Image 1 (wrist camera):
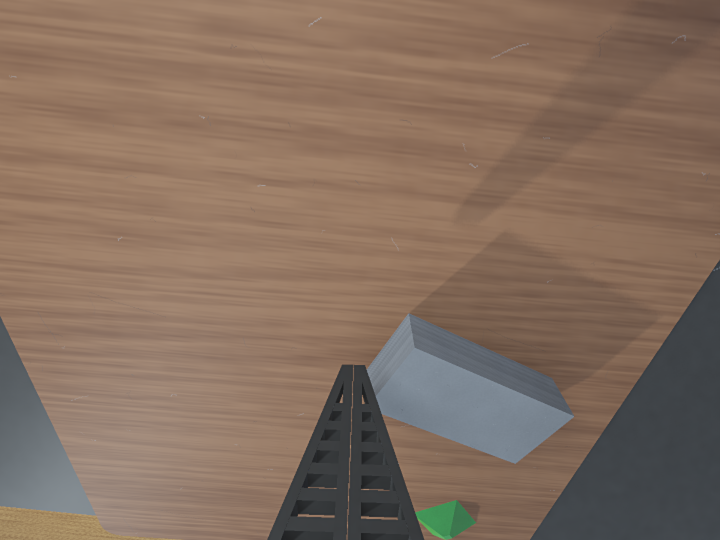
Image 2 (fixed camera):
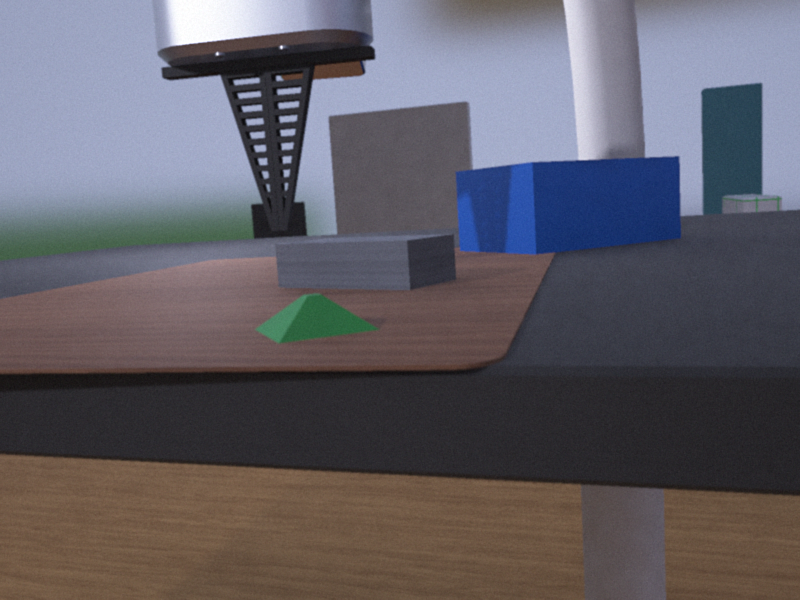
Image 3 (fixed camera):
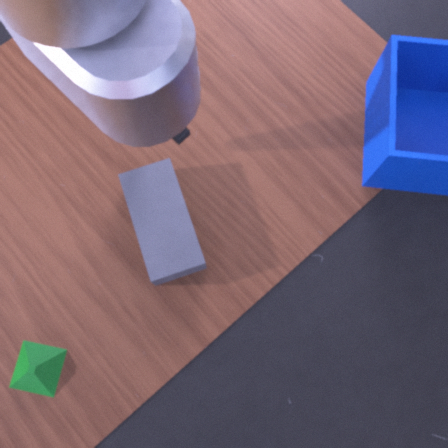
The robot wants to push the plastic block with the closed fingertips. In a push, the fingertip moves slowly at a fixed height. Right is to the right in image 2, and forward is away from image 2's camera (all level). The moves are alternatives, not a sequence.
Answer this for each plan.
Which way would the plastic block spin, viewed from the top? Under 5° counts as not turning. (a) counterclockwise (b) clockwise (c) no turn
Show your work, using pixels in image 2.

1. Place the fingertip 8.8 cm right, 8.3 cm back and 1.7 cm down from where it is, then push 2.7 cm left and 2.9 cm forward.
Center of mass: (363, 261)
Path: (454, 263) to (394, 262)
The line of the push goes through the center of mass.
That leaves almost no lever to turn it.
Answer: c

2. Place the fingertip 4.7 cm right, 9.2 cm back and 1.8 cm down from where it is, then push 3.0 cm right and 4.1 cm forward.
Center of mass: (363, 261)
Path: (360, 274) to (427, 262)
Looking along the push, its line passes 3.3 cm right of the center of mass.
Pushing on the right turns it counterclockwise.
Answer: a

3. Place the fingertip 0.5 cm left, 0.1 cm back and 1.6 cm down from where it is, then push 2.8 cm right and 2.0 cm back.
Center of mass: (363, 261)
Path: (274, 261) to (321, 260)
The line of the push goes through the center of mass.
That leaves almost no lever to turn it.
Answer: c
